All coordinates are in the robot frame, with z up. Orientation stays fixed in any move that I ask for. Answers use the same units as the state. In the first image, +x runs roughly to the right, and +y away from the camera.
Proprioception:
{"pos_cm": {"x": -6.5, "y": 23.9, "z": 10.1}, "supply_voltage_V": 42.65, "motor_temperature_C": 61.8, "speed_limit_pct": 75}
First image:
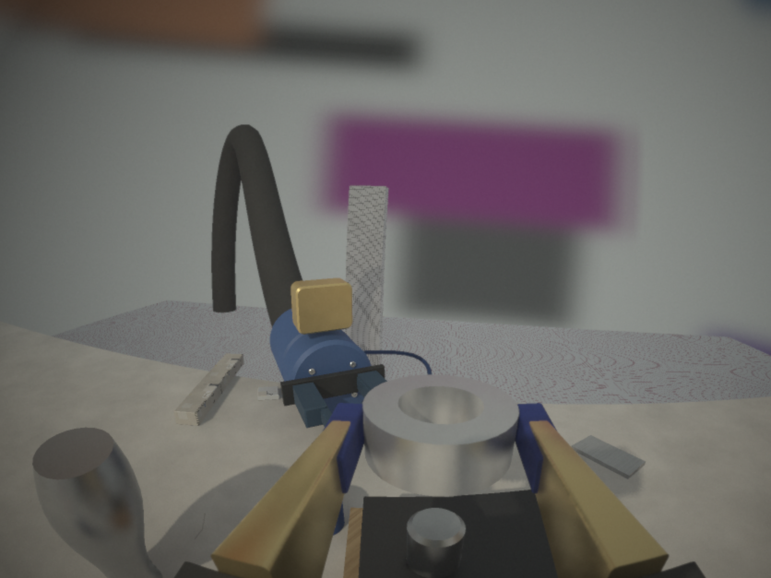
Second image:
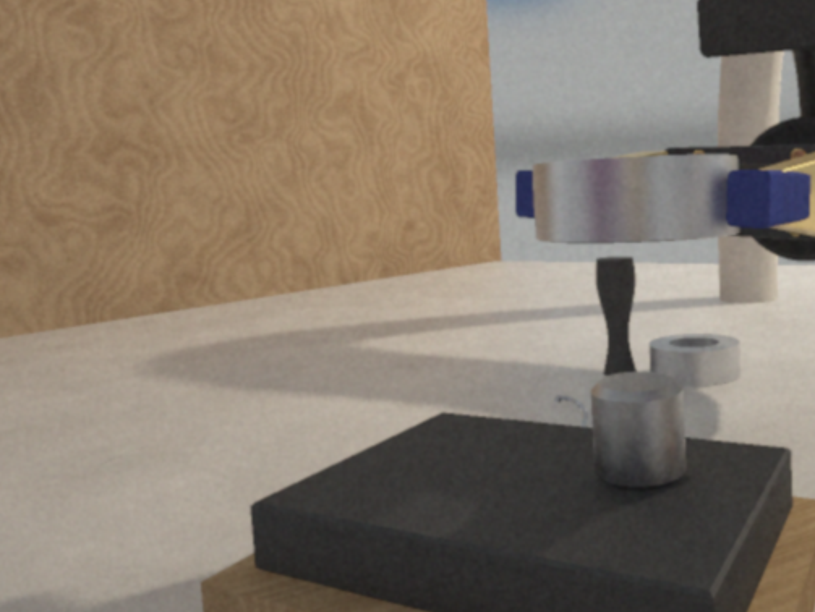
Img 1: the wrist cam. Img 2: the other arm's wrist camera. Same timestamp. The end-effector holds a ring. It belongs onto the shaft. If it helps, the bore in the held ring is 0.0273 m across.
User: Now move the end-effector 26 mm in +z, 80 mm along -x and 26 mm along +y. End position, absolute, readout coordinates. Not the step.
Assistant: {"x": -14.5, "y": 26.5, "z": 12.7}
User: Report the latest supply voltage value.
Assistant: 42.65 V
